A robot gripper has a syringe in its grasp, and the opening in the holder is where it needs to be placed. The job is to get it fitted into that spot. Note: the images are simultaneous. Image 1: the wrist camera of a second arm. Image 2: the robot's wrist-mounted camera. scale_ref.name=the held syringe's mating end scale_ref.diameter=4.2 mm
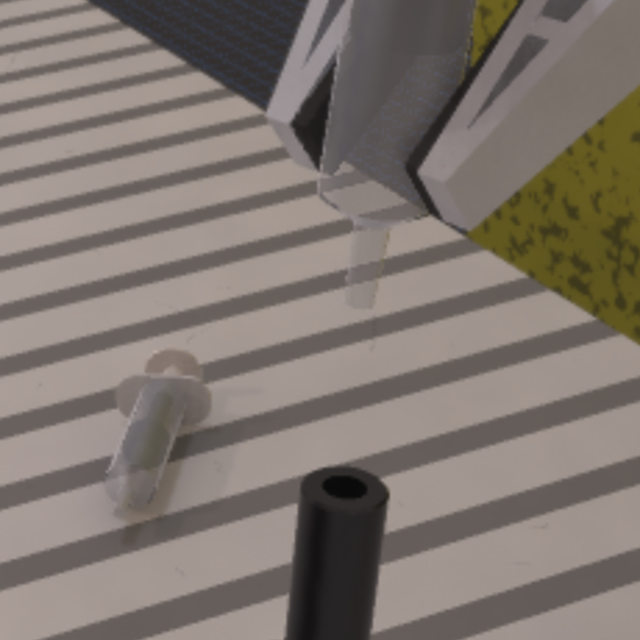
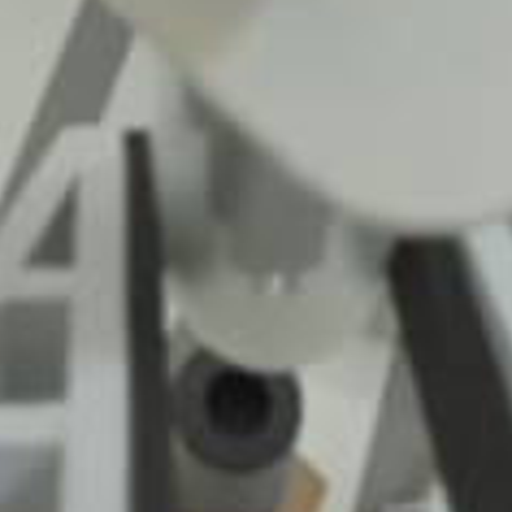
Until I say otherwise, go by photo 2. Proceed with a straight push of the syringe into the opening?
Not yet. Tilt the syringe's rear end 3 degrees up in the image, pivoting on its tip. Move the syringe 1.2 mm left. Then push it straight in.
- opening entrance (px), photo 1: [344, 487]
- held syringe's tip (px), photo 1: [358, 302]
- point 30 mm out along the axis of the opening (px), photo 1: [371, 258]
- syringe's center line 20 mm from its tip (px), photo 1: [387, 136]
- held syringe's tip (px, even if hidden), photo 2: [268, 312]
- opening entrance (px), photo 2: [237, 401]
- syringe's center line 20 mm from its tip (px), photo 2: [275, 224]
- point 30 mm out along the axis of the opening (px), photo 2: [255, 282]
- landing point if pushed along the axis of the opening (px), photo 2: [252, 403]
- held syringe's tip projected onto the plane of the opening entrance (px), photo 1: [338, 482]

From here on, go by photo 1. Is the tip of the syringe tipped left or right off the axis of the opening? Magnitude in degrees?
3 degrees left
